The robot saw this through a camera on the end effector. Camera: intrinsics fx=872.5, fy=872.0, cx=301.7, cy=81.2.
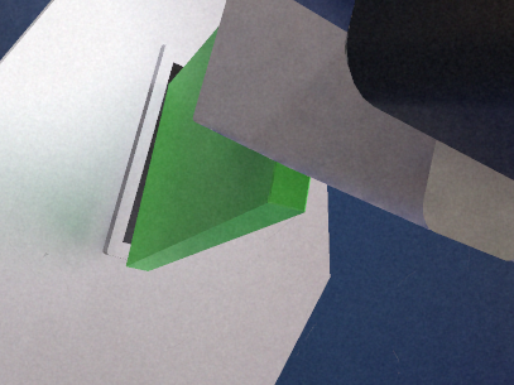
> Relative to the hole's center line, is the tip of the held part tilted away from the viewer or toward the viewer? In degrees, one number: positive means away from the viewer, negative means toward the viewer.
27

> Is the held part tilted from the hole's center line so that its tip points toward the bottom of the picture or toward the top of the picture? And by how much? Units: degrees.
down, 12°

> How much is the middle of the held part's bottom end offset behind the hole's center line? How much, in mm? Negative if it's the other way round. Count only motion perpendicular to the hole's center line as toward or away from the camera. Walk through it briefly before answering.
Tip at [158, 174], hole at [157, 153]
Gap along the axis ≈ 4.8 mm
Pushed straight in, it lands at [145, 172]
Its miss has a component of 9.1 px toward the viewer
Scale that way ≈ 3.55 px/mm
Offset = 9.1 / 3.55 = 2.6 mm
=> -2.6
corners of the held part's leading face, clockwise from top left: [168, 84], [189, 90], [148, 271], [125, 266]
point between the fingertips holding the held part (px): [260, 81]
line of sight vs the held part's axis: 16°
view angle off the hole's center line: 38°
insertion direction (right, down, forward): [-0.73, -0.01, 0.68]
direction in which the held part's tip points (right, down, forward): [-0.37, 0.27, 0.89]
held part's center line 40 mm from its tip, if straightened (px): [290, 192]
